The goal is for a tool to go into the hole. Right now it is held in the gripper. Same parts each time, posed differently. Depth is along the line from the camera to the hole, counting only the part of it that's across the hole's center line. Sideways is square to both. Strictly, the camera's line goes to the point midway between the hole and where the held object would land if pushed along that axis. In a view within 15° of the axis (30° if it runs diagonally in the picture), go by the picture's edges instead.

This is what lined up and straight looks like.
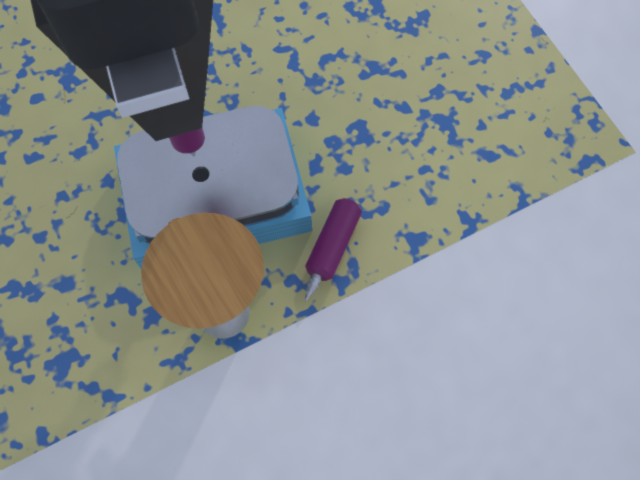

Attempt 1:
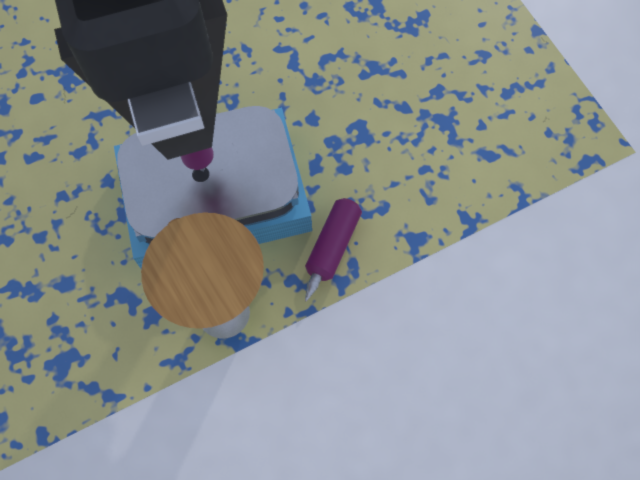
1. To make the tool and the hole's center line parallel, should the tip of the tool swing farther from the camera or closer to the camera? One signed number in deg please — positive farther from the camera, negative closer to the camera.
-0.2
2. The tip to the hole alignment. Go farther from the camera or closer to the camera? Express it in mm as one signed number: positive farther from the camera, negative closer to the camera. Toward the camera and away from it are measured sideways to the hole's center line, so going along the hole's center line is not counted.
0.0
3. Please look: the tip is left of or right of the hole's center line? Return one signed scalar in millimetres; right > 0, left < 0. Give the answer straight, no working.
1.4
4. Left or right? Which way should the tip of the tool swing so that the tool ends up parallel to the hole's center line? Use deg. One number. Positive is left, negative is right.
0.0
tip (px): [203, 171]
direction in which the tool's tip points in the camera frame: [0.01, 0.36, 0.93]

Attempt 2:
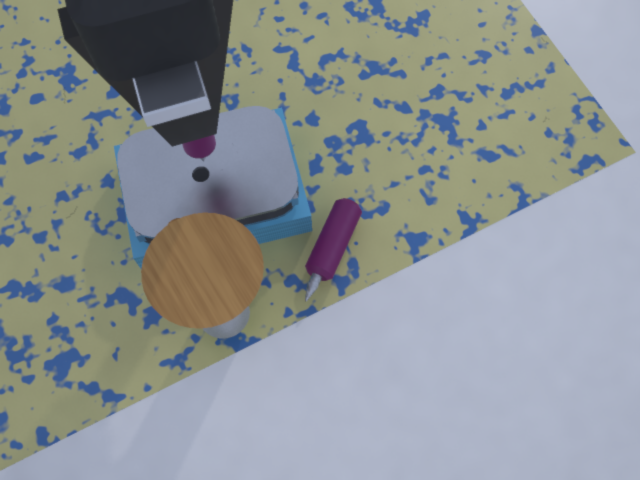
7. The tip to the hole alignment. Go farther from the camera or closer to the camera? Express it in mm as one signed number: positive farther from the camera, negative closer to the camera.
-1.8
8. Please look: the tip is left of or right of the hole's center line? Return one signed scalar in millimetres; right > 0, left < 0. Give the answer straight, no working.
3.0
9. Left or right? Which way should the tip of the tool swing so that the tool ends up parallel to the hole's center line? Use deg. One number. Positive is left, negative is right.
-2.3
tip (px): [203, 160]
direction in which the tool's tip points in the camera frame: [-0.02, 0.37, 0.93]

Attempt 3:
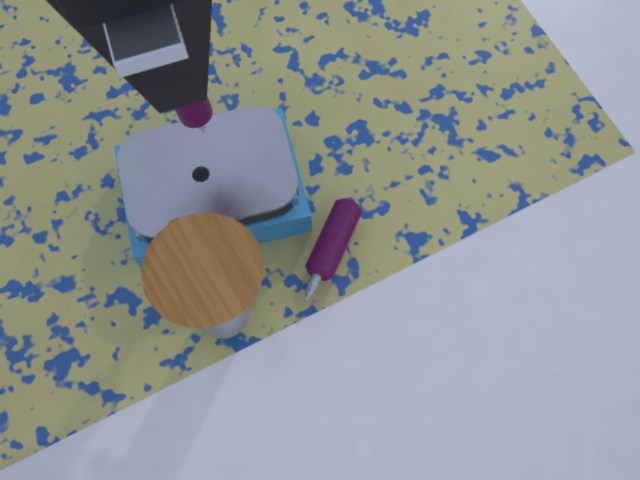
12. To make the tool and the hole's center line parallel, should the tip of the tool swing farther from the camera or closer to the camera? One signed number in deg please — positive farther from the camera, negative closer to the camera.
1.3
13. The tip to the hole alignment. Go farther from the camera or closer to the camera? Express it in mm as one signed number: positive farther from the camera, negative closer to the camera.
-4.7
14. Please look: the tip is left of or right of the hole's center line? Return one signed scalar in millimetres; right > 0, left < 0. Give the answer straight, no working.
6.9
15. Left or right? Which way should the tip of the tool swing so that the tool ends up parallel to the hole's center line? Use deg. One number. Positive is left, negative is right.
3.4
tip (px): [203, 131]
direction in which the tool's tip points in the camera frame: [0.08, 0.37, 0.93]

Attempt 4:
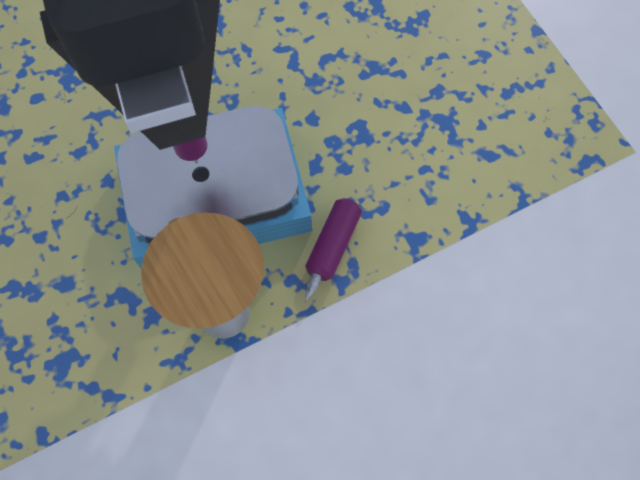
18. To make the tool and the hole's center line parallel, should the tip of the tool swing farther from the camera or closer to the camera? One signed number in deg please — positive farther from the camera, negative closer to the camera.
-0.4
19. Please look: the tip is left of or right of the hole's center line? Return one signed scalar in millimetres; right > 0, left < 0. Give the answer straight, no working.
0.1
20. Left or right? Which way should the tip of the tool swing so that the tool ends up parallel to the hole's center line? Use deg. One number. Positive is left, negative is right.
-0.1
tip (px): [196, 162]
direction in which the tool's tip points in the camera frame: [0.01, 0.36, 0.93]

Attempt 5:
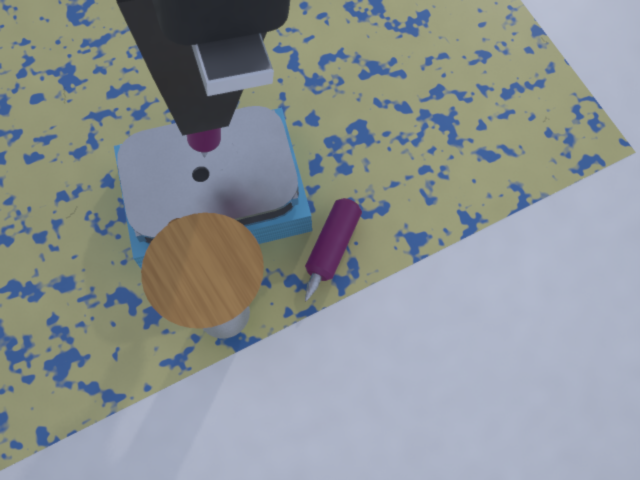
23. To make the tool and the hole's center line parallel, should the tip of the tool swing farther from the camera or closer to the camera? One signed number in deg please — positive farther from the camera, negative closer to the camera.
0.1
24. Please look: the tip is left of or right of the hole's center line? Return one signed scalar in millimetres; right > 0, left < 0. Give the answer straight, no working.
3.9
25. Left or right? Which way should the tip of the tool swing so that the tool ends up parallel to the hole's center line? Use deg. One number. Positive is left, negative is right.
-8.2
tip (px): [204, 156]
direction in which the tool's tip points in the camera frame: [-0.12, 0.41, 0.90]

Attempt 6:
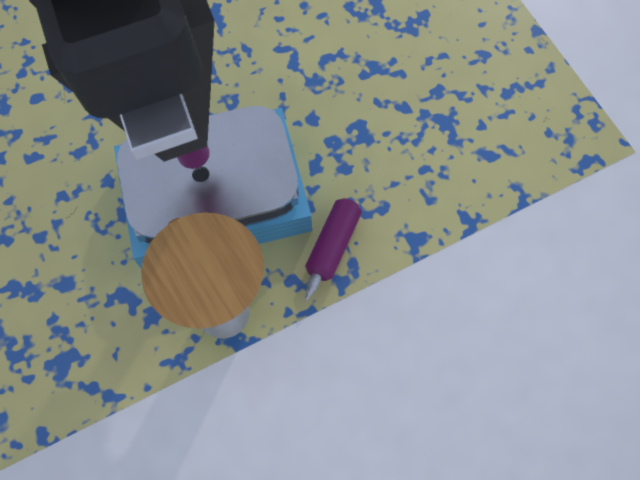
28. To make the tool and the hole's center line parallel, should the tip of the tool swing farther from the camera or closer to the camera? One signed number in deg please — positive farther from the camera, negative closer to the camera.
-1.6
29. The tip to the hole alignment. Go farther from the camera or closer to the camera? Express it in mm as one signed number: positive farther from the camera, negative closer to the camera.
-1.3
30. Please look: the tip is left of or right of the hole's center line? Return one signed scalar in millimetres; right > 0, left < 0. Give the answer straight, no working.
0.5
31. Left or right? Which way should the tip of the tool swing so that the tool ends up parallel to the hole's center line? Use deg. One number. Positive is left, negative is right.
2.0
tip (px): [200, 168]
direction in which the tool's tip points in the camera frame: [0.04, 0.33, 0.94]

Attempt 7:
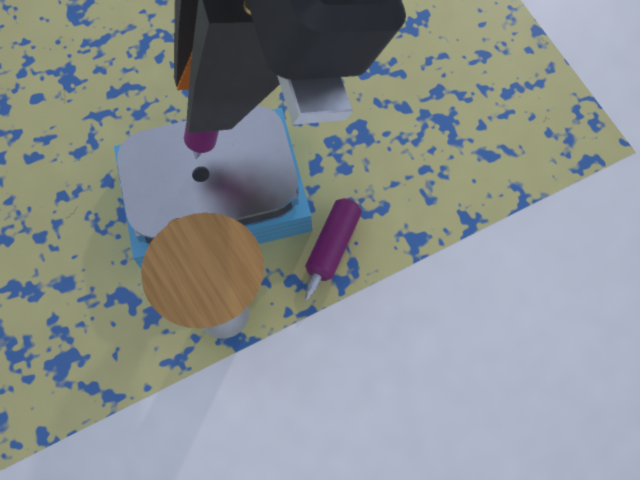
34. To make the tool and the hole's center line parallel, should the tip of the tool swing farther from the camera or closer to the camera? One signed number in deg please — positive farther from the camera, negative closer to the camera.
0.7
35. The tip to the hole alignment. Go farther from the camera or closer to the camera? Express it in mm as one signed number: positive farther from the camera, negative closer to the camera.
-5.3
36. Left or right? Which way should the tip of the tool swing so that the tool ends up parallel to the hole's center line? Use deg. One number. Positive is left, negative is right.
-16.9
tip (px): [196, 158]
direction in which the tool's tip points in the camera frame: [-0.25, 0.46, 0.85]
